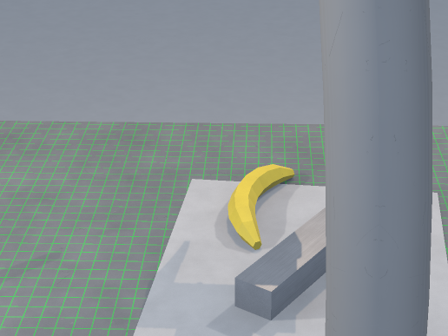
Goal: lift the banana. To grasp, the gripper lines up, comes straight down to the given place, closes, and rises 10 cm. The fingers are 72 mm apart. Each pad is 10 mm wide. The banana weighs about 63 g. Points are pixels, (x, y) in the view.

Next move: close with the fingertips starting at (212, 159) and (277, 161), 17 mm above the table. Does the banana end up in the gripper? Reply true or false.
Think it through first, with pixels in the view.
Way in: clear.
Between the pads: nothing. They close 5 mm to the side of it.
Answer: false
